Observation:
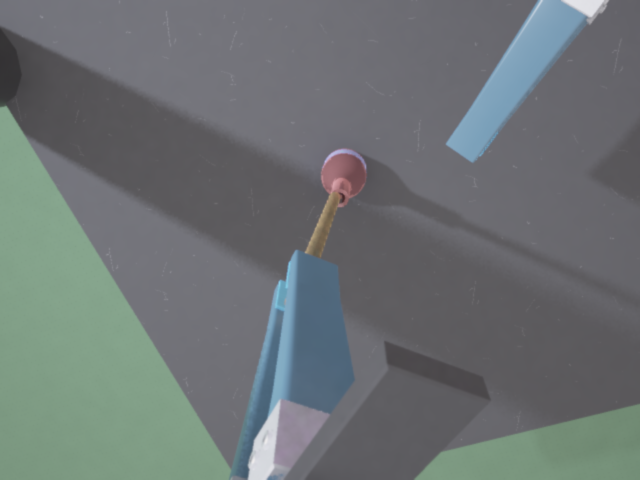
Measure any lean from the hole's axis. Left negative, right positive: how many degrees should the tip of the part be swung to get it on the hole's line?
-2°

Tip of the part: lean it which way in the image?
Left

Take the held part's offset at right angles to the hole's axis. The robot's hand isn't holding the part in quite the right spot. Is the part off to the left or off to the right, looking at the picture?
It's off to the left.
